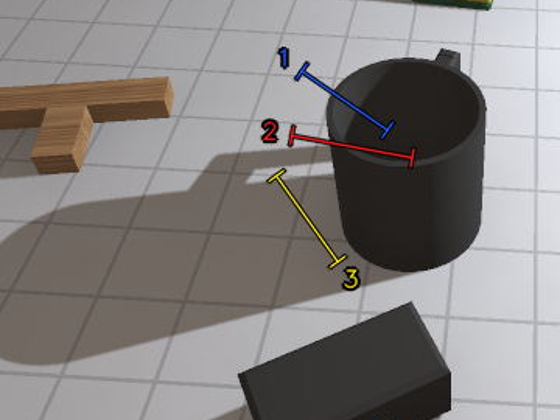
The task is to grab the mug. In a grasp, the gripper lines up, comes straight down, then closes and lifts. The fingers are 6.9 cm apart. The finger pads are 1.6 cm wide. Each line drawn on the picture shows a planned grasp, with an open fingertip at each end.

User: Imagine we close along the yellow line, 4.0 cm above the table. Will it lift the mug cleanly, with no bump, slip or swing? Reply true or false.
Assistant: false
